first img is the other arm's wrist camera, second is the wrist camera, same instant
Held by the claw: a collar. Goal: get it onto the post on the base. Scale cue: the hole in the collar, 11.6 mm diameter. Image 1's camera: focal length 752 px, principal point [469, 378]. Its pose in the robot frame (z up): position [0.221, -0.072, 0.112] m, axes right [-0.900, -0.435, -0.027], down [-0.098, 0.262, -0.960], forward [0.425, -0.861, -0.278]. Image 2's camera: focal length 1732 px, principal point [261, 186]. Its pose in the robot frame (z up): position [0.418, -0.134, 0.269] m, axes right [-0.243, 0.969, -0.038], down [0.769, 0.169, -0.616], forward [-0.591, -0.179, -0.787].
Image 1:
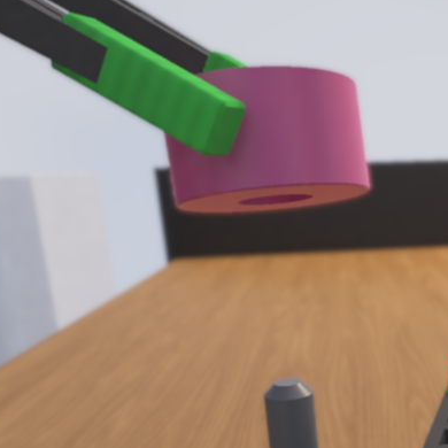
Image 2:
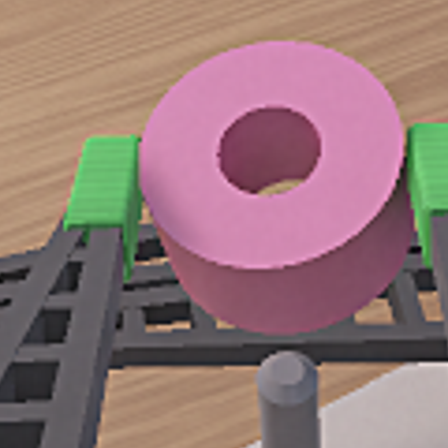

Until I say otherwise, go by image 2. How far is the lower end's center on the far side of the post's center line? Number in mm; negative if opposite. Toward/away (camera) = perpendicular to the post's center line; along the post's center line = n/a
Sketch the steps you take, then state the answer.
Image 2: lower end at [289, 222], post at [287, 370]
Image 1: lower end at [275, 199], post at [287, 382]
Let g be the gap along the axis, d the offset away from image 2's camera, and s the offset to the right in image 2
s ≈ 1.1 mm
In image 2 it looks 17.1 mm out along the axis: 0.53 g + 0.85 d = 17.1
In image 1 it looks 28.4 mm out along the axis: 0.96 g - 0.11 d - 0.24 s = 28.4
Solving: g = 30.0 mm, d = 1.4 mm
=> 1.4
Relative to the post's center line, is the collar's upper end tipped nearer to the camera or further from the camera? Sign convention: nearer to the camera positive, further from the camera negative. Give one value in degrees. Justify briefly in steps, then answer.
Lower end at [289, 222]
10 mm back along its center line: [277, 178]
If it were straight, that would be at [287, 169]
The difference has a component of 7.6 px nearer to the camera
At about 6.96 px/mm, that's 7.6 / 6.96 = 1.1 mm
Its upper end leans asin(1.1 / 10) = 6° that way, so its lower end points further from the camera
=> 6
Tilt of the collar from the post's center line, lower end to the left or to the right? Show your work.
Lower end at [289, 222]
10 mm back along its center line: [277, 178]
If it were straight, that would be at [287, 169]
The difference has a component of 10.5 px to the left
At about 8.9 px/mm, that's 10.5 / 8.9 = 1.2 mm
Its upper end leans asin(1.2 / 10) = 7° that way, so its lower end points to the right
=> Right
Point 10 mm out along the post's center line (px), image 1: [281, 323]
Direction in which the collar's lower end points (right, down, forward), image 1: [0.11, 0.98, 0.14]
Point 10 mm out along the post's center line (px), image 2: [285, 327]
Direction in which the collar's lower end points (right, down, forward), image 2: [0.15, 0.52, 0.84]
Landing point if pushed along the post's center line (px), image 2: [295, 360]
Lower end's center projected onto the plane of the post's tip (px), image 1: [293, 384]
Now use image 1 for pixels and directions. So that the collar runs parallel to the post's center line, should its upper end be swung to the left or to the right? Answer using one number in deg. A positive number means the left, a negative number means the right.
-3
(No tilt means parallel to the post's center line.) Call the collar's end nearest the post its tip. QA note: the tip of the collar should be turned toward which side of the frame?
Left
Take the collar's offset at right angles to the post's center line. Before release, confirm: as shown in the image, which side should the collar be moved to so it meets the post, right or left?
Left
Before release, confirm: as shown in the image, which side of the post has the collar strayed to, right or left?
Right
